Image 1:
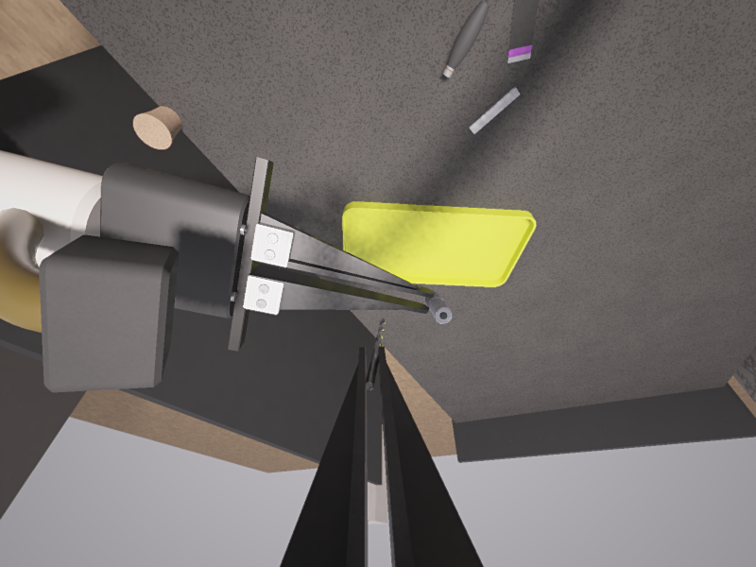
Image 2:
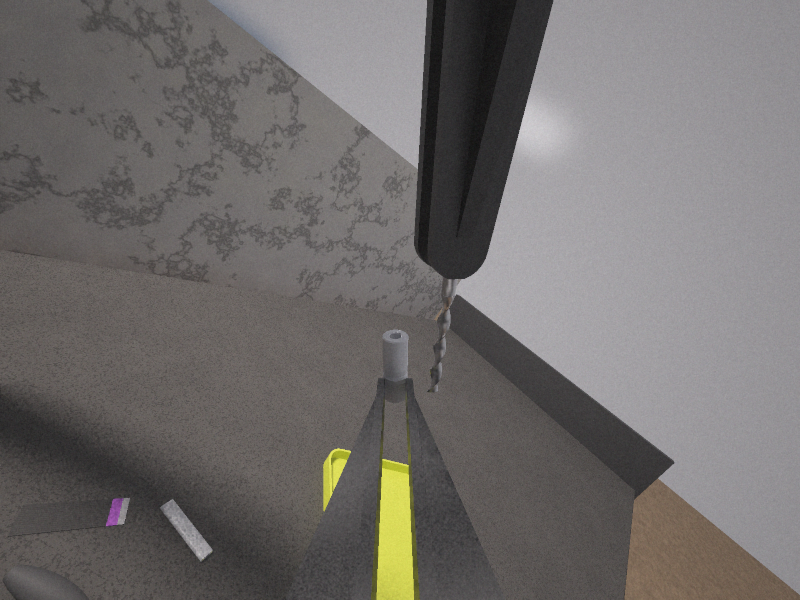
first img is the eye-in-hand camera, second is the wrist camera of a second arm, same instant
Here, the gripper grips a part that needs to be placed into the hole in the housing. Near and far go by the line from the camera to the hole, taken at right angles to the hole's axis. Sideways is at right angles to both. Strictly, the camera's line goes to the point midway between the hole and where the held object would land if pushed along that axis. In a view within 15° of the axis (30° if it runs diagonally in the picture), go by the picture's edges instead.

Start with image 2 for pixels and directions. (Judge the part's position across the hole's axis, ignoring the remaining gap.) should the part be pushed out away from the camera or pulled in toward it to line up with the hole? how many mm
pushed out away from the camera, 28 mm

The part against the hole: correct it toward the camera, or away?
away

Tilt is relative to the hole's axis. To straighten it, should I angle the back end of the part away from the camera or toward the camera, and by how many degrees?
Away from the camera, 7.5 degrees

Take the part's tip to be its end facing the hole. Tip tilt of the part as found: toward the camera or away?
As found, the tip is tilted 7.5° away from the camera.

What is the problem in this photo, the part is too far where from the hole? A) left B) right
B

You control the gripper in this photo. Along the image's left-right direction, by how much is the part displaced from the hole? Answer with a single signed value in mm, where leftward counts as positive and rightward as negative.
-12 mm

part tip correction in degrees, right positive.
3.2

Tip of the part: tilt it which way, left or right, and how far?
3.2° to the right
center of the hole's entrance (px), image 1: (443, 315)
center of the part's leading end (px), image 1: (383, 320)
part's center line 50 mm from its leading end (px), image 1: (371, 378)
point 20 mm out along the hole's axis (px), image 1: (454, 333)
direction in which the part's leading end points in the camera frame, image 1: [0.12, -0.30, 0.95]
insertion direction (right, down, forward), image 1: [-0.02, -0.29, 0.96]
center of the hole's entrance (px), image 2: (395, 335)
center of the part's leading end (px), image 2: (432, 390)
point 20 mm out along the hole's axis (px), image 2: (395, 282)
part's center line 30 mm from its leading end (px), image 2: (447, 294)
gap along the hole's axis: 0 mm
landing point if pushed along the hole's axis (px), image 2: (432, 391)
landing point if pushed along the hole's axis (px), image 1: (383, 320)
